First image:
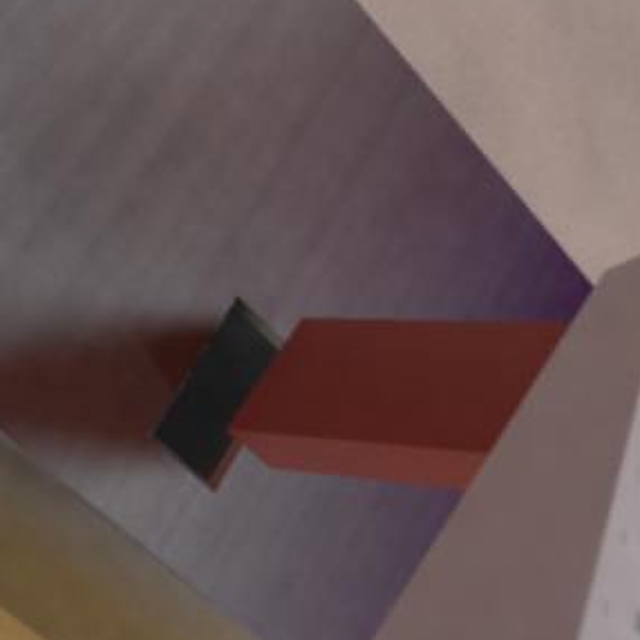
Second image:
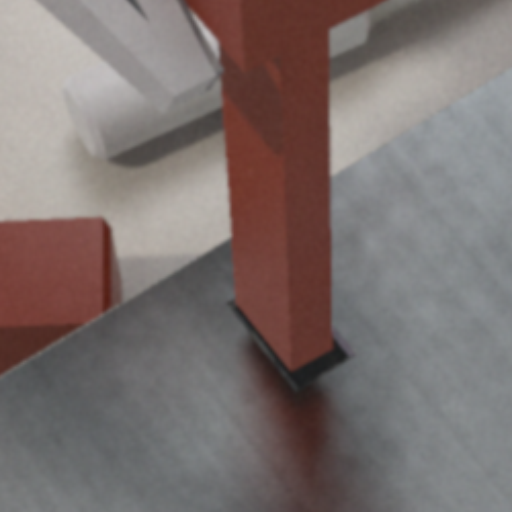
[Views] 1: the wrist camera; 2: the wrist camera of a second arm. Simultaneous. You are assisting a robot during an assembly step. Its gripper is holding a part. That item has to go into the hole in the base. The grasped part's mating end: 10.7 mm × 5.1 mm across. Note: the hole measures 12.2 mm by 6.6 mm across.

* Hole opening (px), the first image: (225, 393)
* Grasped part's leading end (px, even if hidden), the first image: (280, 391)
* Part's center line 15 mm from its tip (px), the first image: (402, 399)
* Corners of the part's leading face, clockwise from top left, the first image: (297, 330), (326, 358), (263, 454), (232, 426)
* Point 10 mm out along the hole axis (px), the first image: (314, 394)
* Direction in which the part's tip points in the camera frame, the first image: [-0.76, 0.06, 0.64]
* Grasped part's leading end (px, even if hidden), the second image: (283, 329)
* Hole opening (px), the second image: (291, 328)
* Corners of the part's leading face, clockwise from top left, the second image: (245, 308), (274, 292), (322, 351), (293, 367)
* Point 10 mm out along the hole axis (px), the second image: (288, 281)
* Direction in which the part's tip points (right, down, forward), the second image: [0.00, 0.51, 0.86]
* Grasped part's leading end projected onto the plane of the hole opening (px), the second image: (285, 346)
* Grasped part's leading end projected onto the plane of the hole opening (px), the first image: (248, 391)
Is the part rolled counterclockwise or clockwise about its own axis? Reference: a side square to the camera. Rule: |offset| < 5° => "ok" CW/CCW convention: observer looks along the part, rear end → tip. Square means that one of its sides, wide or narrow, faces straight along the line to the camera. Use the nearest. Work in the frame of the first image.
Clockwise
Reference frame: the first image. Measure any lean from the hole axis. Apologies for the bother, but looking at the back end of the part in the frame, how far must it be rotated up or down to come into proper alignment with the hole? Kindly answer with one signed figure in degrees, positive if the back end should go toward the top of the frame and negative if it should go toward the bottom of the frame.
+2°
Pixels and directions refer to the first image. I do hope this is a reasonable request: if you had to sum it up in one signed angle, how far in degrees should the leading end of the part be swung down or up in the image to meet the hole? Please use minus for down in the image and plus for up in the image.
-2°
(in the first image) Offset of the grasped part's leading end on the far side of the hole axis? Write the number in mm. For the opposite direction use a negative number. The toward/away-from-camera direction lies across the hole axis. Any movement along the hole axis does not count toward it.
+2
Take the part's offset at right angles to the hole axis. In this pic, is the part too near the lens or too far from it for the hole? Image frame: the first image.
Too far
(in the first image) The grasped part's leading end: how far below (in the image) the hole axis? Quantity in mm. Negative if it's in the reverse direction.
0
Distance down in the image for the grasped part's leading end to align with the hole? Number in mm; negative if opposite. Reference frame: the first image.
0
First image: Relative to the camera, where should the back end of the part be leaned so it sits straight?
Away from the camera
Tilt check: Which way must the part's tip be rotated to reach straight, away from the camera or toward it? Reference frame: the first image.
The tip must be rotated 6° toward the camera.
